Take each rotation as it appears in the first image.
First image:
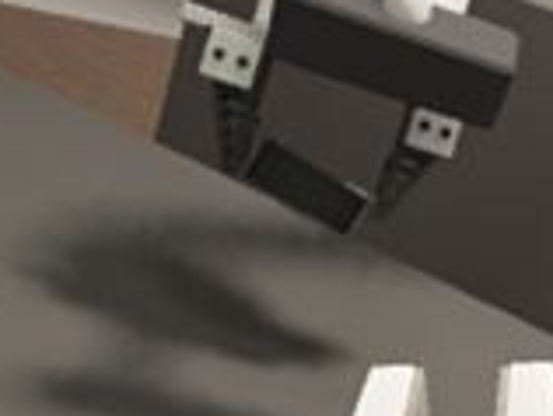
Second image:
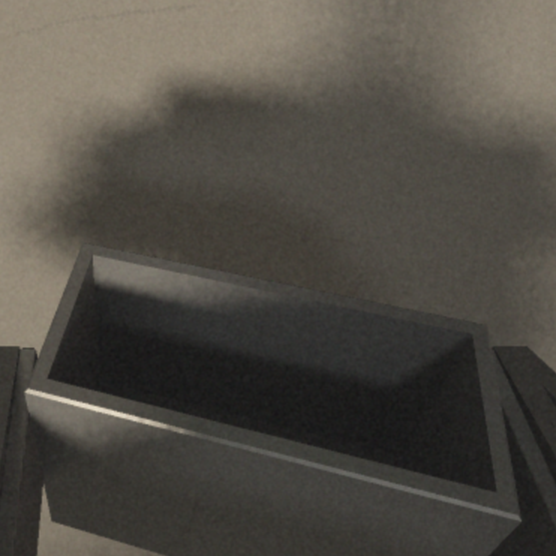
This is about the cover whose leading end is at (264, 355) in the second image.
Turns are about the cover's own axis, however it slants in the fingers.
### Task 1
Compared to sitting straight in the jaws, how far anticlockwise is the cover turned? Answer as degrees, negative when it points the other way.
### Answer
-14.5

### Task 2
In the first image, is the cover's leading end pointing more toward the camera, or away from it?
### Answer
Toward

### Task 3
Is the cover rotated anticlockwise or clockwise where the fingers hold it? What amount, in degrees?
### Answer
Clockwise, 14.5°
